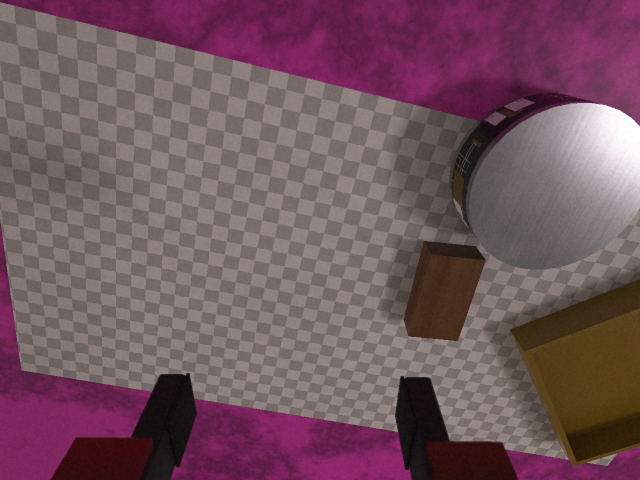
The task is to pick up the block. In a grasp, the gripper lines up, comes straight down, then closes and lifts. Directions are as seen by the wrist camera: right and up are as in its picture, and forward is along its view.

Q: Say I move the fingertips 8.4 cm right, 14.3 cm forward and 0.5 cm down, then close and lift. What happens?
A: It's held firmly, and lifts cleanly.

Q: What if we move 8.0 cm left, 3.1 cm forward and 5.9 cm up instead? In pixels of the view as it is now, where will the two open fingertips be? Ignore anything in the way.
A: [7, 206] and [169, 208]

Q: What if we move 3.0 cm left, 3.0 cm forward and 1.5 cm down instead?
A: [137, 402] and [301, 404]
